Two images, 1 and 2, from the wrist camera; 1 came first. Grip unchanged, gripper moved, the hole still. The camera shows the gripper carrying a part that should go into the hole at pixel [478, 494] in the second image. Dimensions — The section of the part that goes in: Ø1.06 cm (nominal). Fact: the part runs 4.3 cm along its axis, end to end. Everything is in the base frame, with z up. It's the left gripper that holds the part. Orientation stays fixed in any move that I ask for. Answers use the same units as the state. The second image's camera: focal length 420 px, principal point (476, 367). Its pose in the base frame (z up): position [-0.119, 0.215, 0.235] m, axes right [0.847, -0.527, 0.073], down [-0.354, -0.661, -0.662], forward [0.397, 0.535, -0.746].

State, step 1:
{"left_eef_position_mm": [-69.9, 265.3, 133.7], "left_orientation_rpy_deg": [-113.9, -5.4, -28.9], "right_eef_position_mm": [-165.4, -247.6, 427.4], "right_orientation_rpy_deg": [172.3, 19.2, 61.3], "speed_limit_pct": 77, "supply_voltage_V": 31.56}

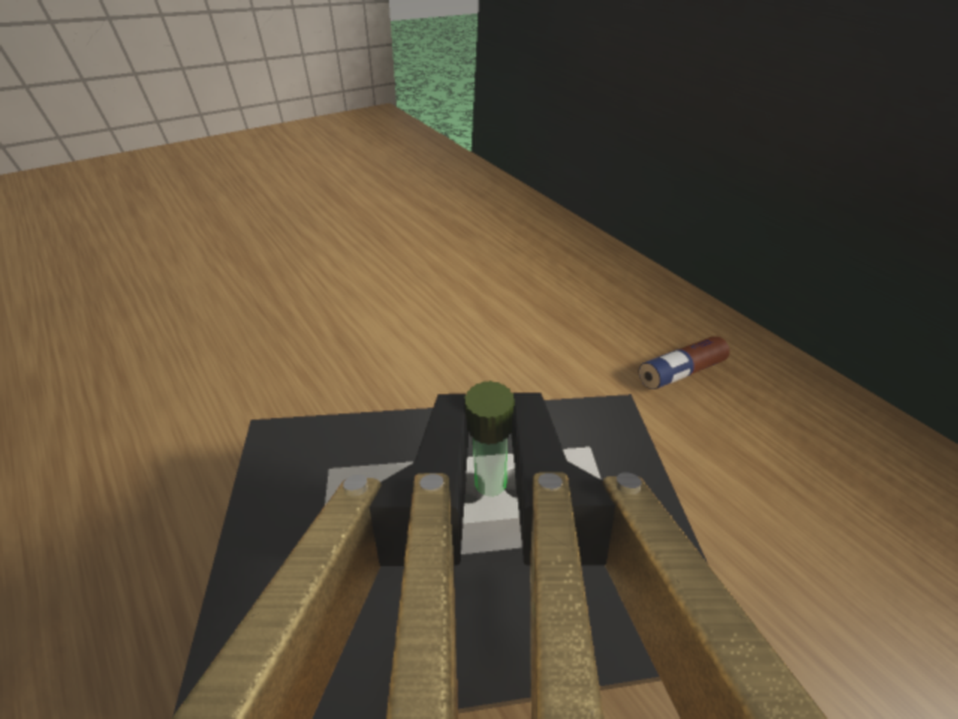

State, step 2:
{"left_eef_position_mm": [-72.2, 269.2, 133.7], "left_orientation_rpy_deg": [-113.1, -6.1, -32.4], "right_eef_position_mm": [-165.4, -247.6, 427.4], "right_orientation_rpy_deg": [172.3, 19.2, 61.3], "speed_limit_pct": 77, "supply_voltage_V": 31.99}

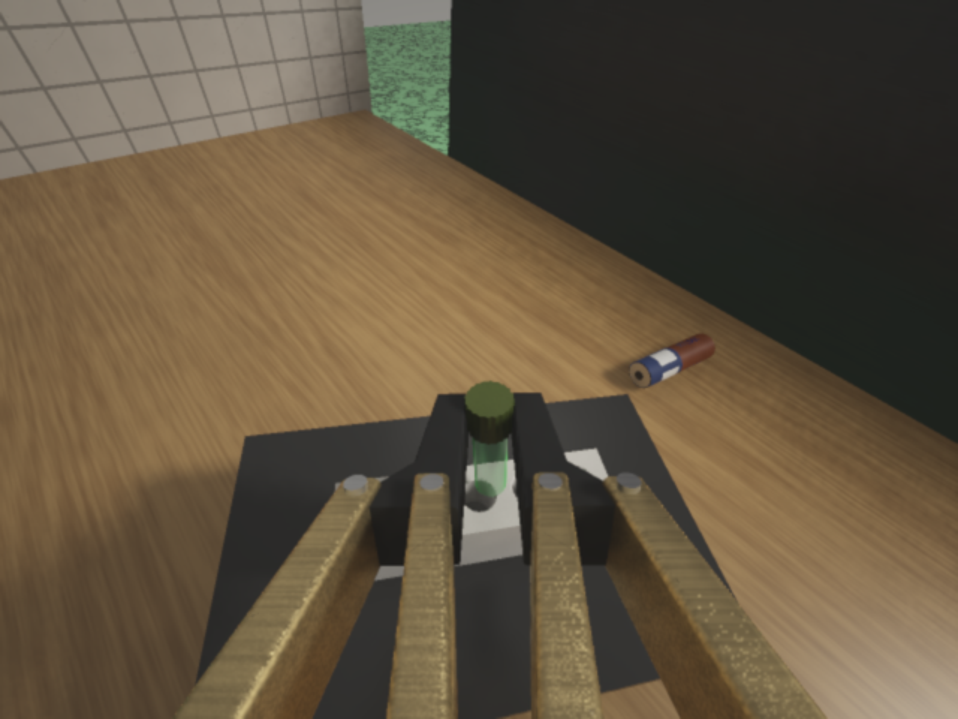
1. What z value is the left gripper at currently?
133.7 mm
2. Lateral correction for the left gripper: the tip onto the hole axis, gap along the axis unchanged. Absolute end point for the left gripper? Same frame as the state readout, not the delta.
[-75.6, 270.5, 133.7]
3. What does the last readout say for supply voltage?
31.99 V
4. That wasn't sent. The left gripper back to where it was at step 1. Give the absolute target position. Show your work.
Now at [-72.2, 269.2, 133.7]
Move by [2.3, -3.9, 0.0]
x: -72.2 + 2.3 = -69.9
y: 269.2 - 3.9 = 265.3
z: 133.7 + 0.0 = 133.7
Answer: [-69.9, 265.3, 133.7]
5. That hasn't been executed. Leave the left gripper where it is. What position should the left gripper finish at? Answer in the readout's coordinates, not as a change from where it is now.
[-72.2, 269.2, 133.7]
